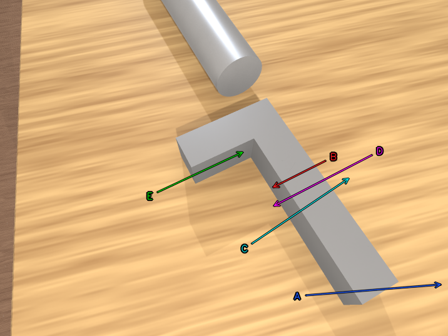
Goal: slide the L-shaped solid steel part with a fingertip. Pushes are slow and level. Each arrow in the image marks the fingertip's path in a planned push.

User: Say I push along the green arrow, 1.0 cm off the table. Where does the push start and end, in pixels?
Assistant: From (157, 192) to (242, 152)

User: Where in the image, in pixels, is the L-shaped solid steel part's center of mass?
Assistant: (279, 182)

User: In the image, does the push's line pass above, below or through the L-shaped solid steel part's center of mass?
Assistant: Above it

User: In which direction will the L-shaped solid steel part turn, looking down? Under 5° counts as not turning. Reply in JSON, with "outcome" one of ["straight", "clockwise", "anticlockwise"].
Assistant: {"outcome": "clockwise"}
